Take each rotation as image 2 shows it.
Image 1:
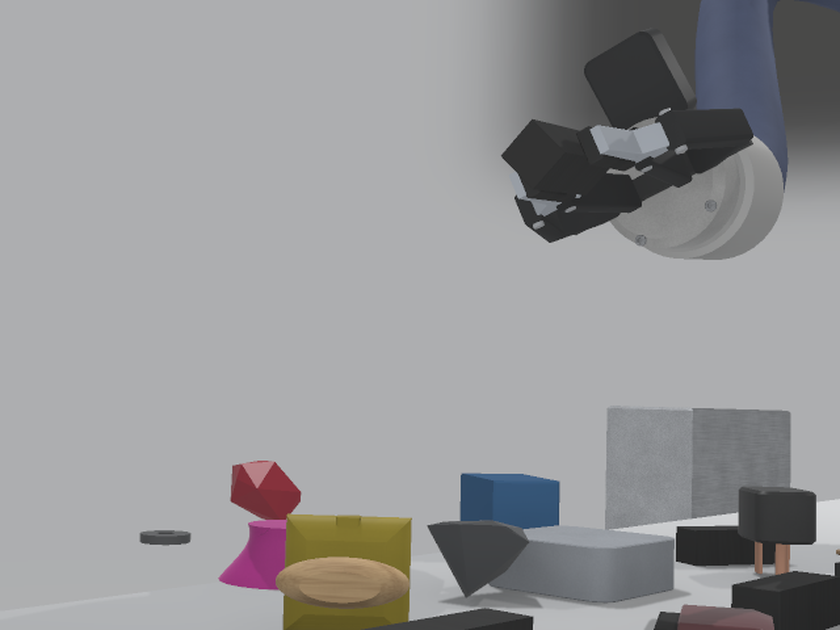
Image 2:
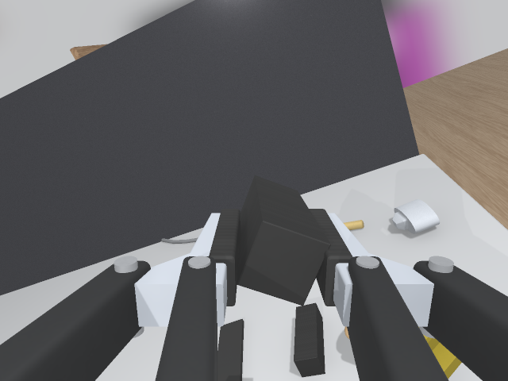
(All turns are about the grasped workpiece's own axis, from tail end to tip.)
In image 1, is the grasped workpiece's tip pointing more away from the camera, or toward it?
Toward
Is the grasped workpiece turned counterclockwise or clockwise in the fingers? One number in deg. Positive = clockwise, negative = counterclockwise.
21
